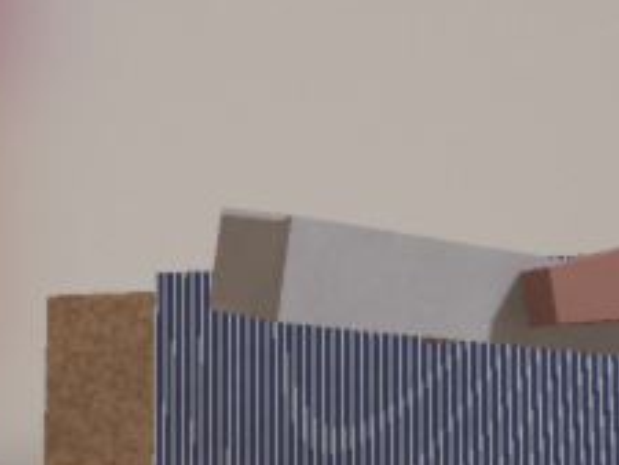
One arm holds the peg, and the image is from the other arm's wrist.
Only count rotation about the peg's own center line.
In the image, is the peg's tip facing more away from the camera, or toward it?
Toward
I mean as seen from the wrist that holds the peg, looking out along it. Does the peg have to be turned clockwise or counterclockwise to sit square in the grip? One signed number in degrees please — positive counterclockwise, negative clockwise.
-14
